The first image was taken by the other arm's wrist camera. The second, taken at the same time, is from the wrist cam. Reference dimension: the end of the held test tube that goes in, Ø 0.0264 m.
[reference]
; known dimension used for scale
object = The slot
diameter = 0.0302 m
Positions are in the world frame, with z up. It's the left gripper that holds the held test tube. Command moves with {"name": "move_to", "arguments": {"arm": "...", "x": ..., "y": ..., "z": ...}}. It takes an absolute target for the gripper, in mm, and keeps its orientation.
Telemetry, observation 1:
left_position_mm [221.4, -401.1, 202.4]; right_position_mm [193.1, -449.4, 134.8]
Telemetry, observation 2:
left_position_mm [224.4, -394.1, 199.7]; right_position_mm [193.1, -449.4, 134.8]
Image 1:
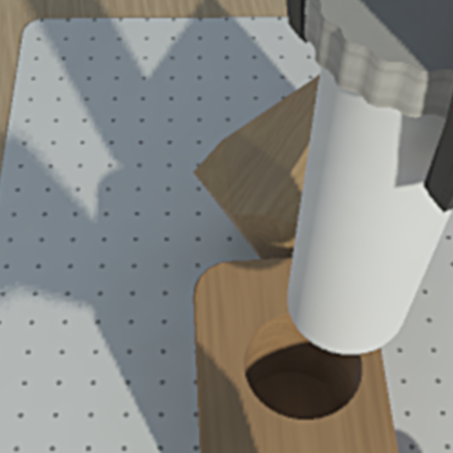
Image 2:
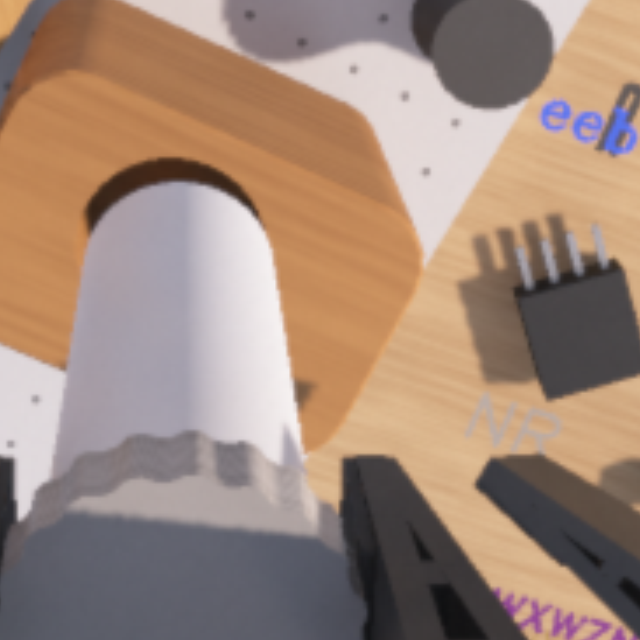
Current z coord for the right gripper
134.8 mm
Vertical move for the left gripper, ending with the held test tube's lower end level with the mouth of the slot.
{"name": "move_to", "arguments": {"arm": "left", "x": 224.4, "y": -394.1, "z": 172.6}}
